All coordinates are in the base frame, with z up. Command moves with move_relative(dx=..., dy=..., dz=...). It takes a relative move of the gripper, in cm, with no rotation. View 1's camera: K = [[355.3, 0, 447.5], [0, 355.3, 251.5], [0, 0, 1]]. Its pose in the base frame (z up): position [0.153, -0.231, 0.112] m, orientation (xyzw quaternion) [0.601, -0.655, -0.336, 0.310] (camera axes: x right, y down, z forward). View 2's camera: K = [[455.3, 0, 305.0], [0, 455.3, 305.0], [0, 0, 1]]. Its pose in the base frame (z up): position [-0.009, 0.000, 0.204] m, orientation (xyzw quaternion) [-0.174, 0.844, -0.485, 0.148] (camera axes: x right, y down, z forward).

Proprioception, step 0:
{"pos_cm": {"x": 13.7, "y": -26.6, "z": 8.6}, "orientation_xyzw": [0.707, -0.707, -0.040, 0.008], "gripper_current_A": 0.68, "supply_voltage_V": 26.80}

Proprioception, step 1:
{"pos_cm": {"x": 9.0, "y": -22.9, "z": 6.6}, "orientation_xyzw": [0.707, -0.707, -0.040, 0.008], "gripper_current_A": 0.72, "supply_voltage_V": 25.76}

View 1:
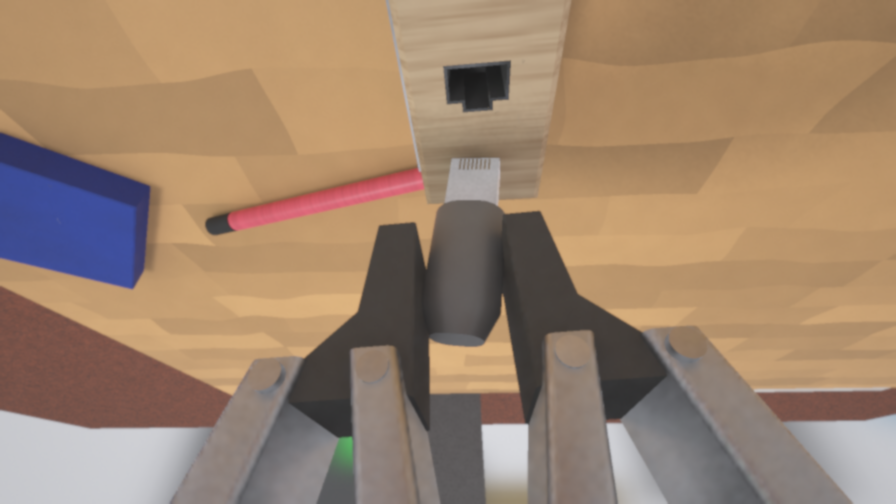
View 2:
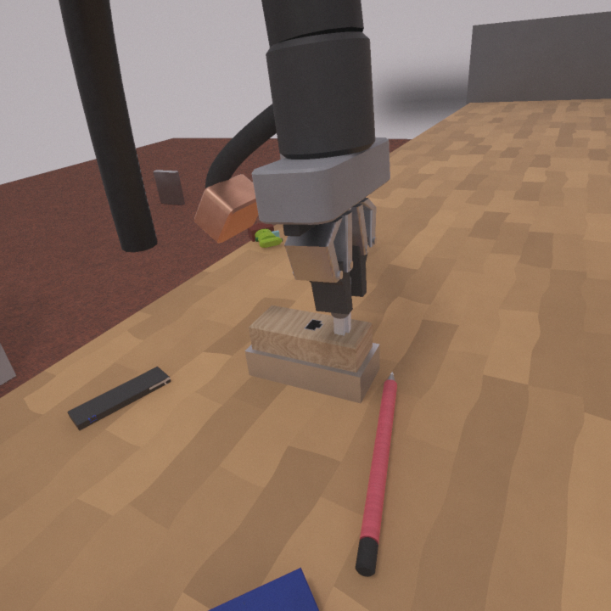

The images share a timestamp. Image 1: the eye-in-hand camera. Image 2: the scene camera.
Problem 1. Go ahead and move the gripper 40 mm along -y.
move_relative(dx=0.0, dy=-4.0, dz=0.0)
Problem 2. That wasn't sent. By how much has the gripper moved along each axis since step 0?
{"x": -4.7, "y": 3.7, "z": -2.0}
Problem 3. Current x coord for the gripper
9.0
